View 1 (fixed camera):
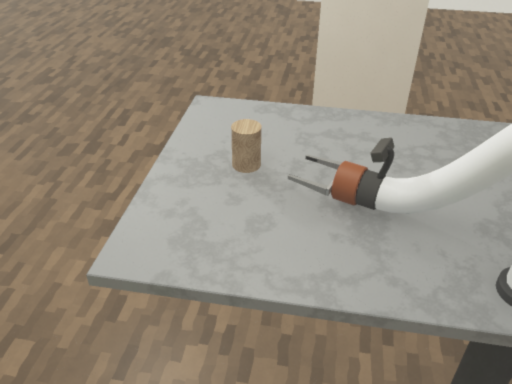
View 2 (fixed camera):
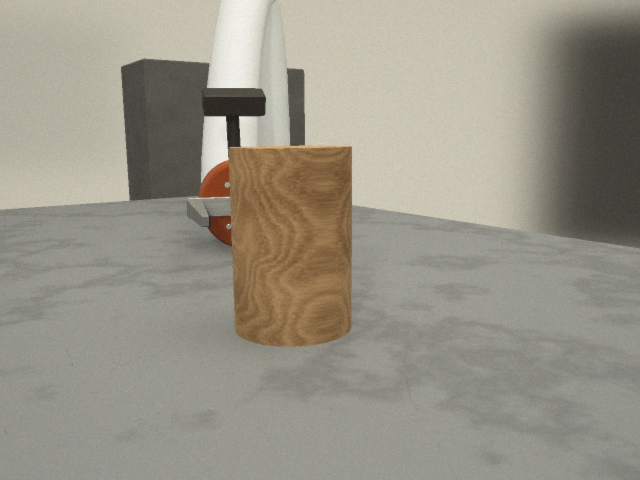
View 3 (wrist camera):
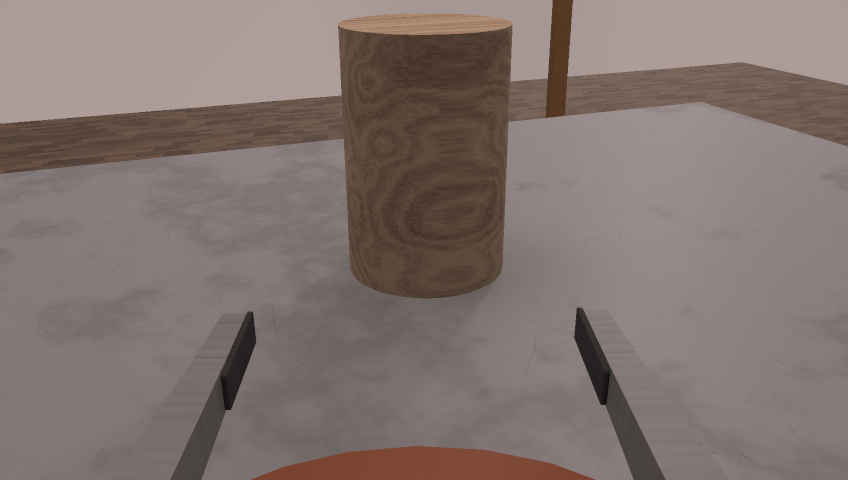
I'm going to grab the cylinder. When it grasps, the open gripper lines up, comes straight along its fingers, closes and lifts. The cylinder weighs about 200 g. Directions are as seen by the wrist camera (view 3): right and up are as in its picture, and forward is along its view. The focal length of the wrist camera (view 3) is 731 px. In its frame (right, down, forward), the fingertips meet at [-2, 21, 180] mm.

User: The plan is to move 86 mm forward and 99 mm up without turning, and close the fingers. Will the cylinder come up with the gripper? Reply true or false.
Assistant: true

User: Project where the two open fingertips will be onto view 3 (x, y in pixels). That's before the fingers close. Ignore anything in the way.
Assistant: [308, 26] and [525, 24]
